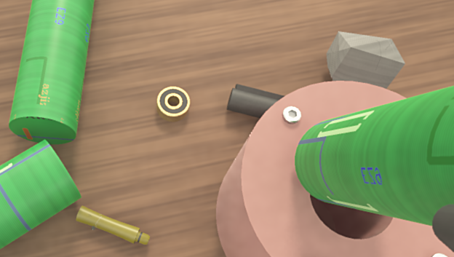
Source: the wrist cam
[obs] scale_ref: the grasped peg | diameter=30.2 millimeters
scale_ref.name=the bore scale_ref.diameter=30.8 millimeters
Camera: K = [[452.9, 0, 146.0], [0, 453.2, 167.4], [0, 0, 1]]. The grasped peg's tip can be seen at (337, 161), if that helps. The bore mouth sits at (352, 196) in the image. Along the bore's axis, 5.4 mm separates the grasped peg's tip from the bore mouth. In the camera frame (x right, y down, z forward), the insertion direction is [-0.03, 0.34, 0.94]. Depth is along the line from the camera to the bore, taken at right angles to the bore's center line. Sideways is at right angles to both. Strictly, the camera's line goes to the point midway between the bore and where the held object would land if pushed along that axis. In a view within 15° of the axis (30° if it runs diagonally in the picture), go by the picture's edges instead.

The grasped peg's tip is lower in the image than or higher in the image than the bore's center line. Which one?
Higher
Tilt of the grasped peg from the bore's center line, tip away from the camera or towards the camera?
Away
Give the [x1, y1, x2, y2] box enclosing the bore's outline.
[309, 156, 395, 239]
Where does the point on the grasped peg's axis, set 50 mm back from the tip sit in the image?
(418, 159)
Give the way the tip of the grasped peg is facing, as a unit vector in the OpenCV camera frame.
[0.03, -0.01, 1.00]
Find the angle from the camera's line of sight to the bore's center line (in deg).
31 deg
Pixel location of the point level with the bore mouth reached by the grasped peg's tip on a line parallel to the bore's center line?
(331, 166)
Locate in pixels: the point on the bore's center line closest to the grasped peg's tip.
(359, 192)
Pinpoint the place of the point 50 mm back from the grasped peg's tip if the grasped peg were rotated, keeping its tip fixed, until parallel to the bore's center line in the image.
(423, 90)
